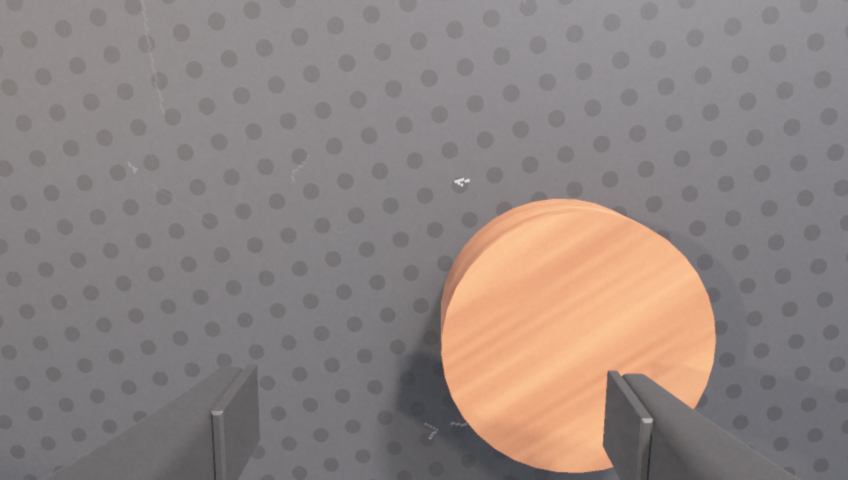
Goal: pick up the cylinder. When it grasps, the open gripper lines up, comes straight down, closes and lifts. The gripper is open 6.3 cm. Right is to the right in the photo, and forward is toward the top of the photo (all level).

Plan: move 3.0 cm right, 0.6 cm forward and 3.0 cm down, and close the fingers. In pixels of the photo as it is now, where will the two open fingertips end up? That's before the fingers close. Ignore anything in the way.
(423, 322) and (702, 326)

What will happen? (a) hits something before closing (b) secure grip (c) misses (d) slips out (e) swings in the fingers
b
